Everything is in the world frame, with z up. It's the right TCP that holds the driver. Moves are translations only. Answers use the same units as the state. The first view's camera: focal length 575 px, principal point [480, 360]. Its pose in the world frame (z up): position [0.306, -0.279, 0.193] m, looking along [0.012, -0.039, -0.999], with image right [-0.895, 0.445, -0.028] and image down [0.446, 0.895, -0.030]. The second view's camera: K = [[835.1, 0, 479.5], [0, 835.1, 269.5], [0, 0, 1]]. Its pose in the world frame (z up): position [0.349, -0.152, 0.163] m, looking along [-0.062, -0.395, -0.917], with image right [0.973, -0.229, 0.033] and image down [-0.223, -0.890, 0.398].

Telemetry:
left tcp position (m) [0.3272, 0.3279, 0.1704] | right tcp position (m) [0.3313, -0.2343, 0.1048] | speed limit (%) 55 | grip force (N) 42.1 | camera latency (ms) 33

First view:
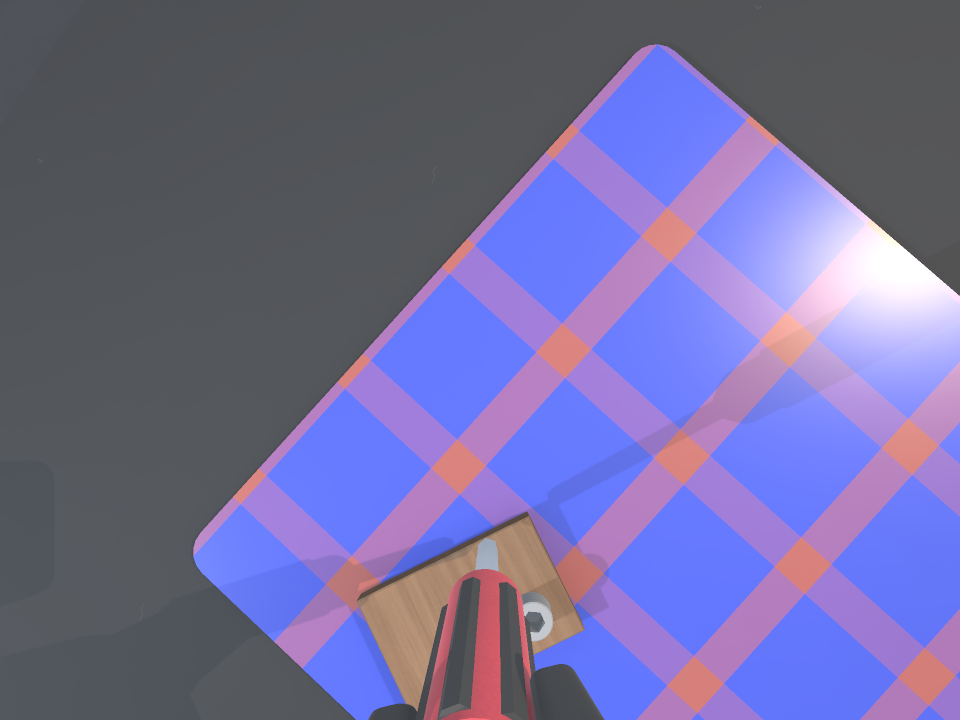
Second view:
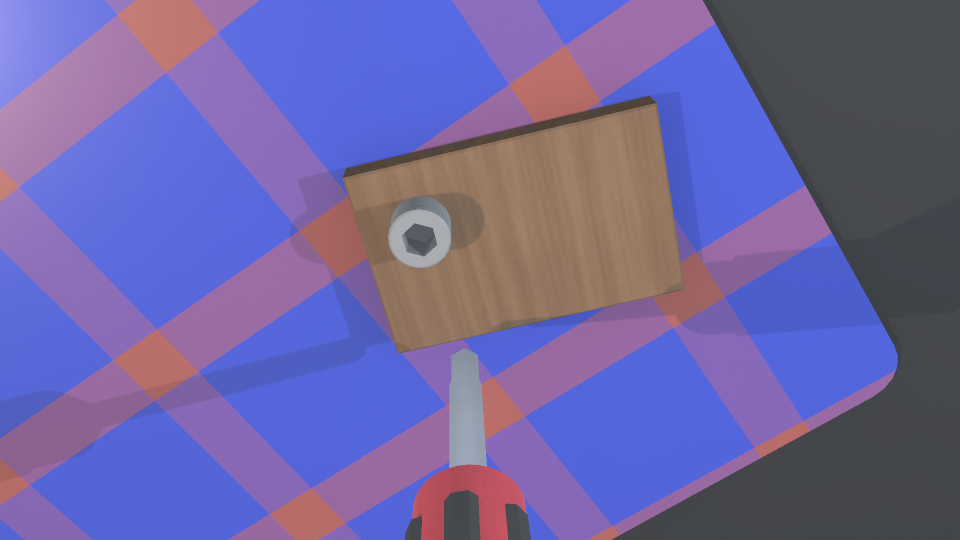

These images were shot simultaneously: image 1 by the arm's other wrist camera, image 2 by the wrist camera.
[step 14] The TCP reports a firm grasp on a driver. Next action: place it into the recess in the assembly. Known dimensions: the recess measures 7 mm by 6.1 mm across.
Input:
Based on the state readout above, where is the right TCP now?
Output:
[0.3313, -0.2343, 0.1048]

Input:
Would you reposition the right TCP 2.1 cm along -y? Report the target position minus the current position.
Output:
[0.0000, -0.0210, 0.0000]
